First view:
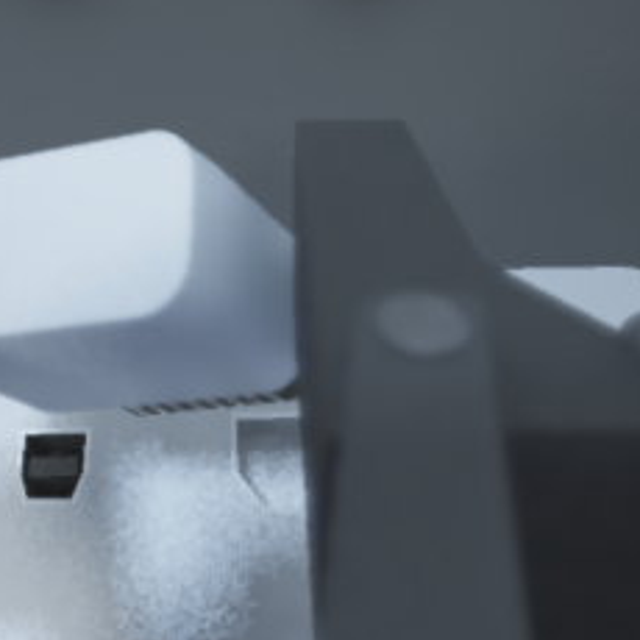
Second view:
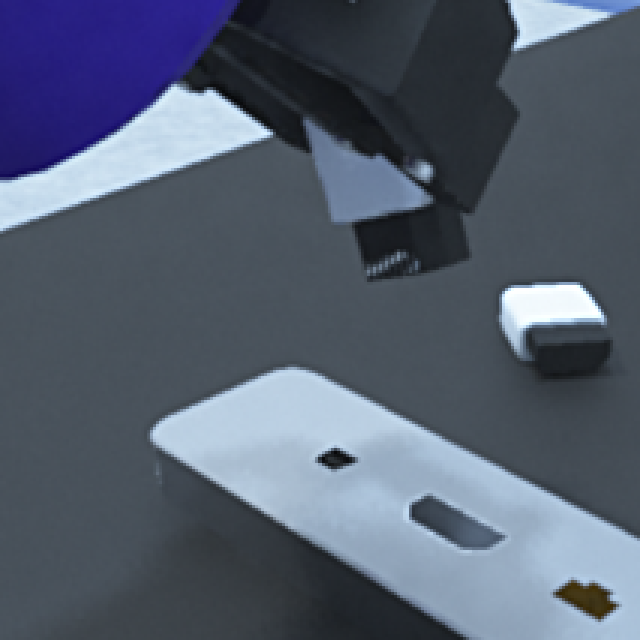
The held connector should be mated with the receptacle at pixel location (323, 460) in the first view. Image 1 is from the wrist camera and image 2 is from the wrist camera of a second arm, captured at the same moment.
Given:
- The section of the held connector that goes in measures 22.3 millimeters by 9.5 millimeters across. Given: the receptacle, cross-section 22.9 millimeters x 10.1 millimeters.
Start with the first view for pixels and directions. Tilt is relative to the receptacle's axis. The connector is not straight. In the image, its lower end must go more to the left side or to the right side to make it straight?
left

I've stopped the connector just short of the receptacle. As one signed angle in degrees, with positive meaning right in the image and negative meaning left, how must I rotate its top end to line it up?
23°

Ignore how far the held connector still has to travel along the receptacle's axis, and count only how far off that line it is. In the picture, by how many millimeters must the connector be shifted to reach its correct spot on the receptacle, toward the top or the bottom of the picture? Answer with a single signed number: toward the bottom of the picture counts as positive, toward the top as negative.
+0.8 mm

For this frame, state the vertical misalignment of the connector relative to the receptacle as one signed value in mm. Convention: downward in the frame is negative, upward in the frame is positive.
+0.8 mm

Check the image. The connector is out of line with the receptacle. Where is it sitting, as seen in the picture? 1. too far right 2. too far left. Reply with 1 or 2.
2

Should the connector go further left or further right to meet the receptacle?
right

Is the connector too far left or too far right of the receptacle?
left
